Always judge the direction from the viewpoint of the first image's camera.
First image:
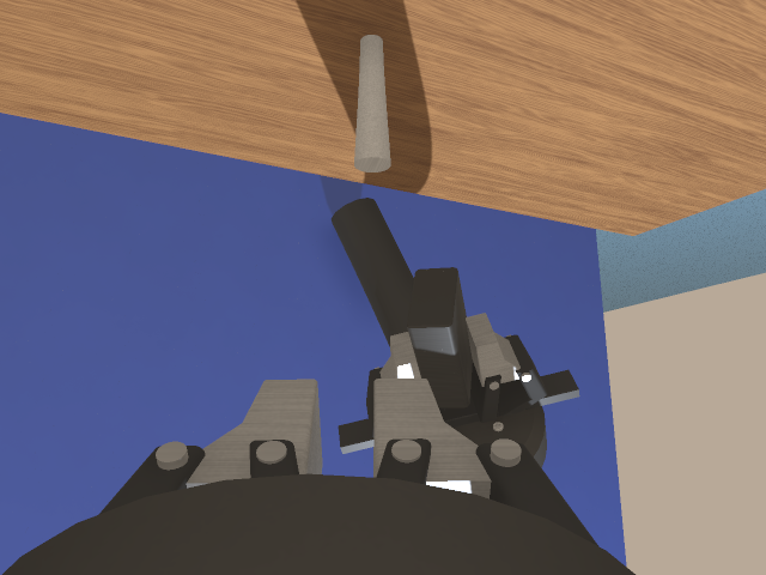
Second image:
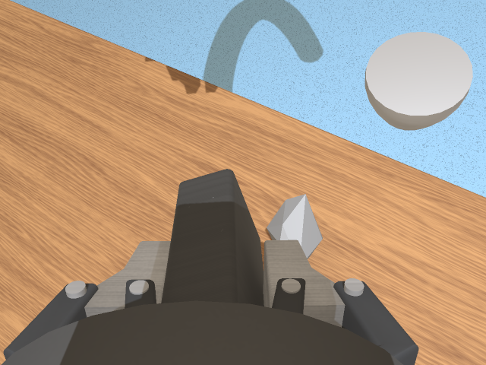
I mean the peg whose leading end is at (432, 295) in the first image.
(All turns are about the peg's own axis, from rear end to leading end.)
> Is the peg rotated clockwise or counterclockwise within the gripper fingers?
clockwise
